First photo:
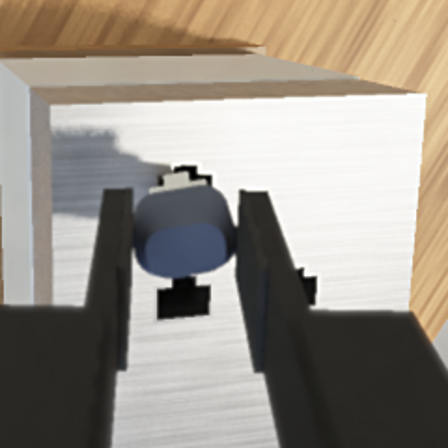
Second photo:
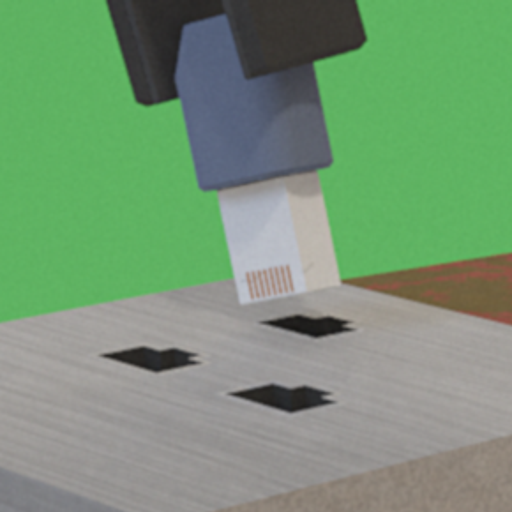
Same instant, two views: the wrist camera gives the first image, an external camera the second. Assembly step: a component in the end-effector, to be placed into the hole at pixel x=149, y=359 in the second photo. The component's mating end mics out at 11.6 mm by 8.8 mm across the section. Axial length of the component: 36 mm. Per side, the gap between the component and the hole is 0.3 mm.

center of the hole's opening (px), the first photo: (183, 302)
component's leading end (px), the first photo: (179, 198)
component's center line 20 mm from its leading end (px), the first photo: (182, 225)
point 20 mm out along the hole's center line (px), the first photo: (214, 337)
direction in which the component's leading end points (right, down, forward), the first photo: [0.03, -0.23, 0.97]
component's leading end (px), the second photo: (290, 296)
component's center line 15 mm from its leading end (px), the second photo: (266, 179)
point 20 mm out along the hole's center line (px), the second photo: (142, 197)
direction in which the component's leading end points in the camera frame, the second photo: [0.19, 0.97, 0.14]
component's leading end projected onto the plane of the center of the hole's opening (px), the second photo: (291, 324)
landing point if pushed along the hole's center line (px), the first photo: (174, 194)
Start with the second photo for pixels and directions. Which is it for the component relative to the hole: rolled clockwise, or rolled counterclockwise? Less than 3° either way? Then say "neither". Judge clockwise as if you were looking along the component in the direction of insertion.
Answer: counterclockwise
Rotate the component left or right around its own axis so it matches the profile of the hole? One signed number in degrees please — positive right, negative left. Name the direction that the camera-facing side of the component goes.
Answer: -10
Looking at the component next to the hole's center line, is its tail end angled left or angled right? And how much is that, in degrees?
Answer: 10° left
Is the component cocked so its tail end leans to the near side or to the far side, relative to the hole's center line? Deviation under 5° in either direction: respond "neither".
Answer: far side
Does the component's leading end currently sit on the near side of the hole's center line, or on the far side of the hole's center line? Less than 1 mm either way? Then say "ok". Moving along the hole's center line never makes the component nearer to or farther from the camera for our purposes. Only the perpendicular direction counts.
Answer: far side
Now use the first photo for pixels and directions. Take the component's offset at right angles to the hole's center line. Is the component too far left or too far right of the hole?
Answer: left
